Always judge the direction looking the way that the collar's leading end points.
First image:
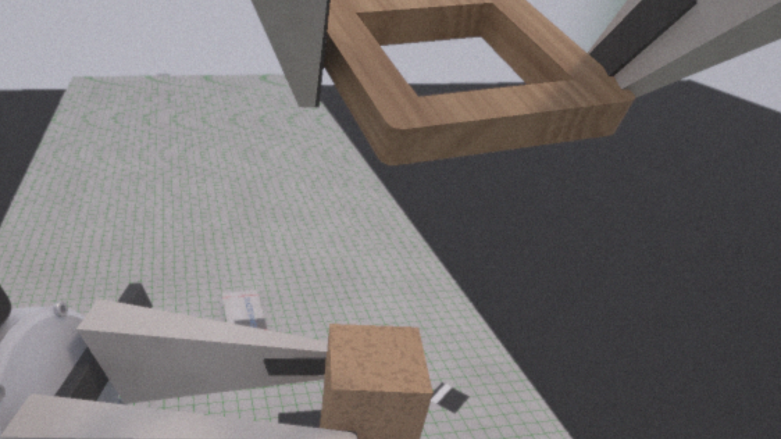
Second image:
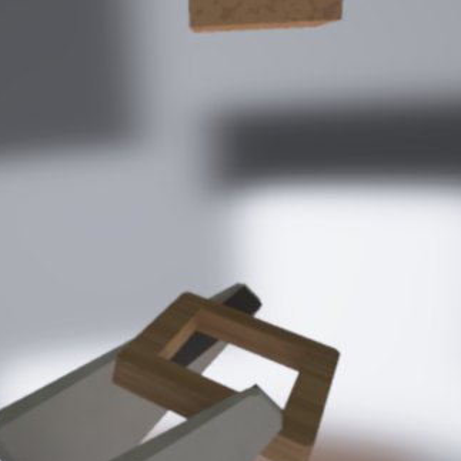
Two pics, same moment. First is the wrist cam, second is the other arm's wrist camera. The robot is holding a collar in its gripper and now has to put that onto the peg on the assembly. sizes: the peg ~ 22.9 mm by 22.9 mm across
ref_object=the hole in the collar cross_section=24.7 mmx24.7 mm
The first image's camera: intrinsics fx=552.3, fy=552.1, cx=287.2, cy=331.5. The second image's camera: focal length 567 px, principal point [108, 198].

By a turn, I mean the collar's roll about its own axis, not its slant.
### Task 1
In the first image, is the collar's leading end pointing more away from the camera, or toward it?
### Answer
Away
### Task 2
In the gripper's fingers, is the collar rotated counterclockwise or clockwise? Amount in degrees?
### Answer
18.1° counterclockwise
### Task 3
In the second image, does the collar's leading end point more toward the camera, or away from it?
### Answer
Toward
